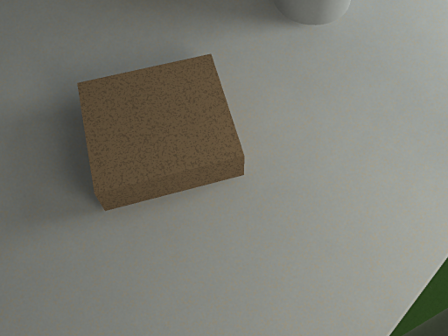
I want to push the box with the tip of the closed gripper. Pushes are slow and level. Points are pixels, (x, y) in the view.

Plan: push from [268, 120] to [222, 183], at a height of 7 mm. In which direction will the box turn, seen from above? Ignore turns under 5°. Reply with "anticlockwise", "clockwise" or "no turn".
clockwise
